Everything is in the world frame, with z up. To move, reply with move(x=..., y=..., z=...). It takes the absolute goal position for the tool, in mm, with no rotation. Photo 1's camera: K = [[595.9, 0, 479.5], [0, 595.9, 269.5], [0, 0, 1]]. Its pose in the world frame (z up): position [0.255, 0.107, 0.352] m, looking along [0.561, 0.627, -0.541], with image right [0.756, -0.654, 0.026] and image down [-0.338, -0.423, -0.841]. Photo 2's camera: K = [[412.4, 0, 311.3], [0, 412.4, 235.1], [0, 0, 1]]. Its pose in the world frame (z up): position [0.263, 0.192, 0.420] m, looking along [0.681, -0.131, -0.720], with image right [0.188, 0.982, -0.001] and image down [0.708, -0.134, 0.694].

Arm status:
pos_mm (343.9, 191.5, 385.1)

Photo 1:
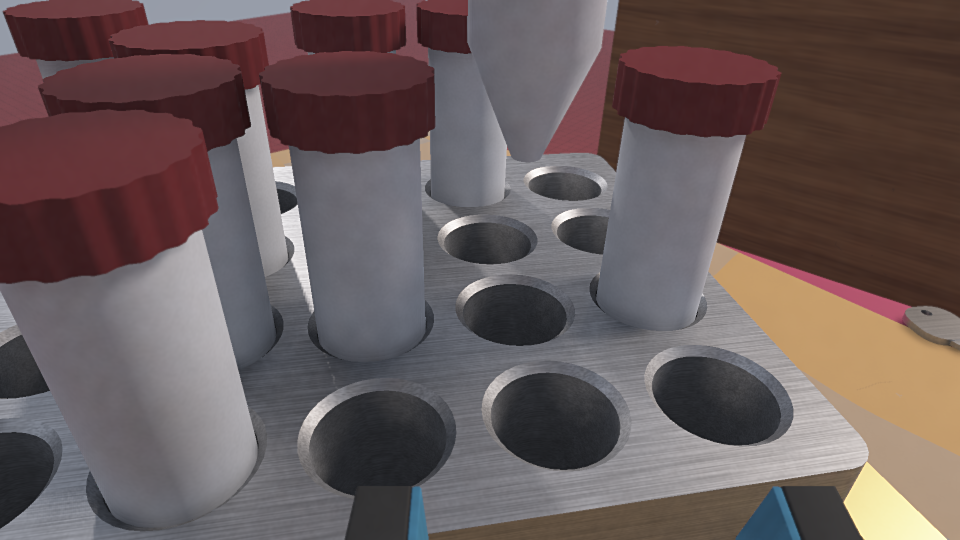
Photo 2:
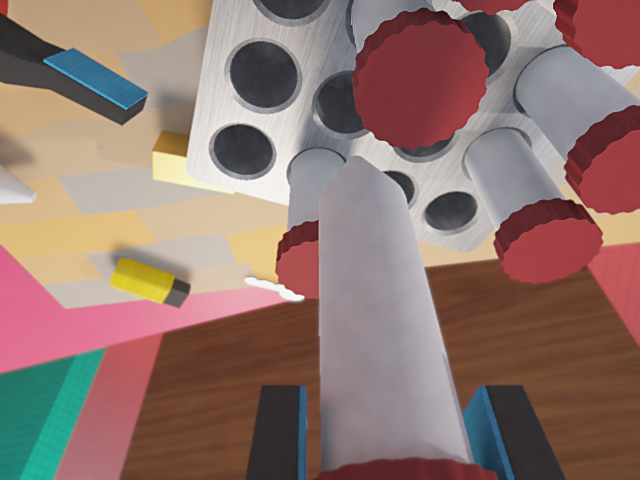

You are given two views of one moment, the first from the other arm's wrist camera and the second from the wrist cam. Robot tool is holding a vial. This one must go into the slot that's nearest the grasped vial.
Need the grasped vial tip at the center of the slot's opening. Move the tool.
move(x=343.9, y=191.5, z=344.5)
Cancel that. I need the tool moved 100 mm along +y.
move(x=343.9, y=291.5, z=385.1)
